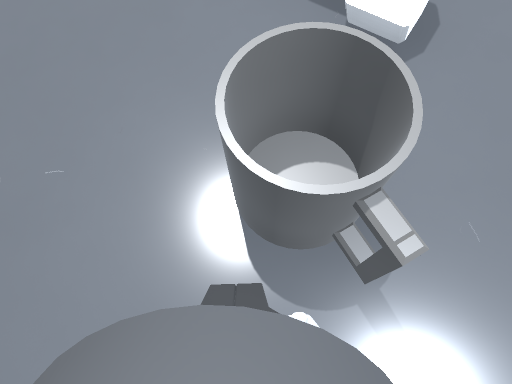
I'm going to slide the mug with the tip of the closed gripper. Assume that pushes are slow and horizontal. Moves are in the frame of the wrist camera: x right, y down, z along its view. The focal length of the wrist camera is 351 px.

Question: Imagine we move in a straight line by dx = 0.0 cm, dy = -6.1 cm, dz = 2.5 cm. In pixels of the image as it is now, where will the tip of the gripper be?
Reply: (238, 139)

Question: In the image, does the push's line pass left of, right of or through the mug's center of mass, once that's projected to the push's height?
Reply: Left of it

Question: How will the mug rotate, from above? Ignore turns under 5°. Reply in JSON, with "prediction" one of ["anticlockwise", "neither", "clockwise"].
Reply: {"prediction": "clockwise"}

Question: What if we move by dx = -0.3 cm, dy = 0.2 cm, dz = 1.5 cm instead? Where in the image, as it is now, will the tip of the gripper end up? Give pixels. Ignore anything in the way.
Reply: (230, 289)

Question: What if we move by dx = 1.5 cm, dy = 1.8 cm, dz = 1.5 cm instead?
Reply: (275, 328)
